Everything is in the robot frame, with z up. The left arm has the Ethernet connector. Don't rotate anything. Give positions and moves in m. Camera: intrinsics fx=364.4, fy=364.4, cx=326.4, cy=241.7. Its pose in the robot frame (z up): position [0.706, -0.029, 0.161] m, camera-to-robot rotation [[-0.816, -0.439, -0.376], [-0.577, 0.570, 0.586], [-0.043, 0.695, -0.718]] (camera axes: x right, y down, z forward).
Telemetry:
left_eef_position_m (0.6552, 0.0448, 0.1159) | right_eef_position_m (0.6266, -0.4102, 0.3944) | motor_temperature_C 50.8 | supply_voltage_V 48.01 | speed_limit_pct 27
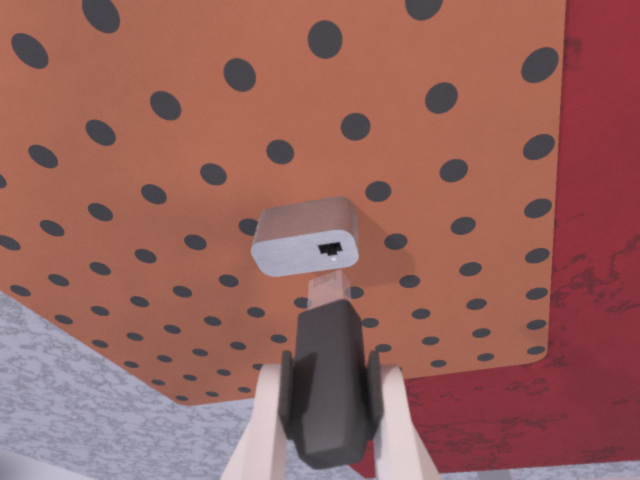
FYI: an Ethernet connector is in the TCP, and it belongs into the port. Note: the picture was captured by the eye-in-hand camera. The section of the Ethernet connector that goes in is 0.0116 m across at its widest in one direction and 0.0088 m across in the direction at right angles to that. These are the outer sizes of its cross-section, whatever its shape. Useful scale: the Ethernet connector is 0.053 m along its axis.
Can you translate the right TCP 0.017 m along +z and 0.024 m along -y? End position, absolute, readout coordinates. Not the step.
(0.6266, -0.4342, 0.4114)
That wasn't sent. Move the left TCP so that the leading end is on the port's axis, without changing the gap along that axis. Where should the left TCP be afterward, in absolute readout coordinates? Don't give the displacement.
(0.6325, 0.0797, 0.1159)
